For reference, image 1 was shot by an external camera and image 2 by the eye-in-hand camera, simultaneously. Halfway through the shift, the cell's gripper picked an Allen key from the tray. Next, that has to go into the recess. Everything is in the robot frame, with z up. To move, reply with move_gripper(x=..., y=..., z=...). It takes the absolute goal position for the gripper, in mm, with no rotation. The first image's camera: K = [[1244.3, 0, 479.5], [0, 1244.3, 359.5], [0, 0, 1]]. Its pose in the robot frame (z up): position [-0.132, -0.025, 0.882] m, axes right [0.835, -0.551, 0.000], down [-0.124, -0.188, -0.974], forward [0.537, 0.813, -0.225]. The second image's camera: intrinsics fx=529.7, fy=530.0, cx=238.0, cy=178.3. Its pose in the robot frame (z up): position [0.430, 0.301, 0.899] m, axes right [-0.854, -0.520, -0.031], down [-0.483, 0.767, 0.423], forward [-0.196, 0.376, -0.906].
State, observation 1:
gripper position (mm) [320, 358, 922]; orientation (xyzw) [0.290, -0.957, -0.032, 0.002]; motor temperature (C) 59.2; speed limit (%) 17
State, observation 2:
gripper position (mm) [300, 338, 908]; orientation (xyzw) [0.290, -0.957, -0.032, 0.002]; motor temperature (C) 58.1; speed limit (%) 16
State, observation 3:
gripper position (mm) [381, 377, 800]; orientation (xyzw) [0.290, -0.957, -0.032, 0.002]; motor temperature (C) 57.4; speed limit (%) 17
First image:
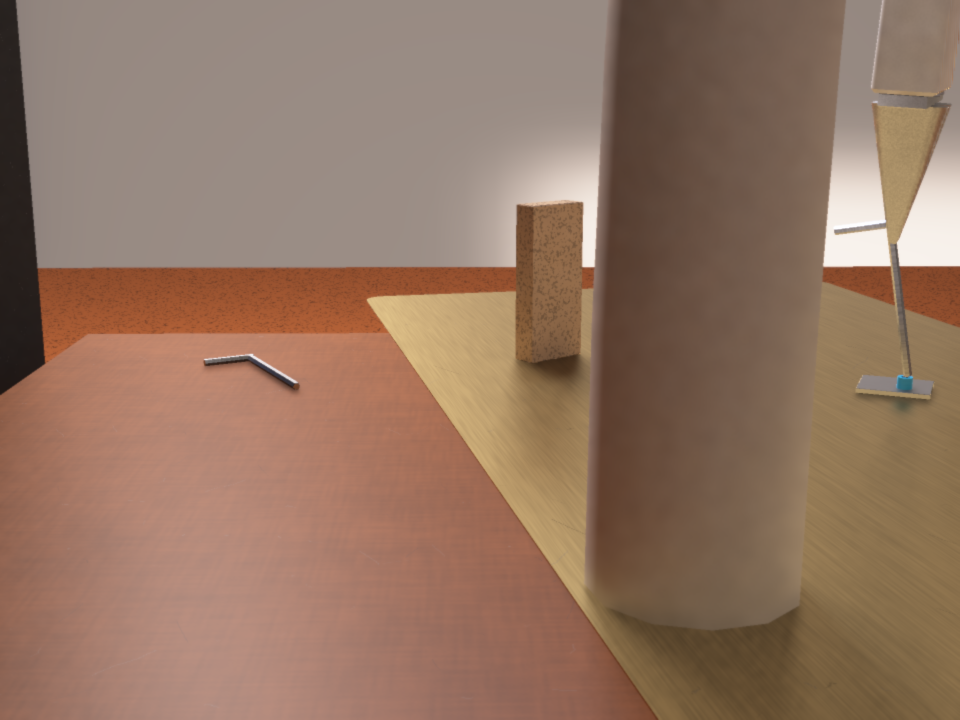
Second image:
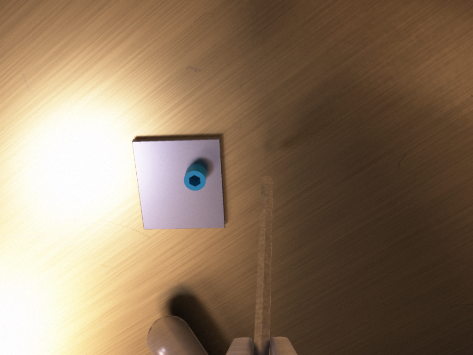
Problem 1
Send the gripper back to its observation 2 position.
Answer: move_gripper(x=300, y=338, z=908)
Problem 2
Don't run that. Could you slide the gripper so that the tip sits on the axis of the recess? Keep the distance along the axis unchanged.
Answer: move_gripper(x=401, y=394, z=800)
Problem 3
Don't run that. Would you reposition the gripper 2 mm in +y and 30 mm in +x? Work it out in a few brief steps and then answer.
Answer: Now at [381, 377, 800]
Move by [30, 2, 0]
x: 381 + 30 = 411
y: 377 + 2 = 379
z: 800 + 0 = 800
=> move_gripper(x=411, y=379, z=800)
